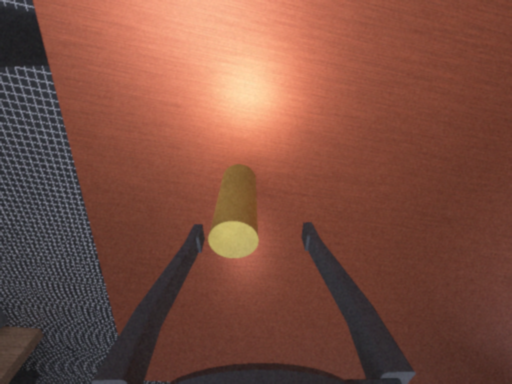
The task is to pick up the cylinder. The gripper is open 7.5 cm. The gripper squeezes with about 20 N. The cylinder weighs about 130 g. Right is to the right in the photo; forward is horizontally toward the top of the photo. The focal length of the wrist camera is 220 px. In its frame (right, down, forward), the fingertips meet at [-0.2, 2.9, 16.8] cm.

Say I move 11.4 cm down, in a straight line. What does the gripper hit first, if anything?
The cylinder

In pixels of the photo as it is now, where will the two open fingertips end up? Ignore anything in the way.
[221, 167] and [283, 167]

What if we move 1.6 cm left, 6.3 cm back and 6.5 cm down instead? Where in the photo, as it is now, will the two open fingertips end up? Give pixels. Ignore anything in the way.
[206, 235] and [271, 234]

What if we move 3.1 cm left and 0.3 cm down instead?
[164, 229] and [261, 227]

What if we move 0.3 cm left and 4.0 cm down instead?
[208, 202] and [290, 201]

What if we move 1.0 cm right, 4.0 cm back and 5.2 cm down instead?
[227, 227] and [297, 226]
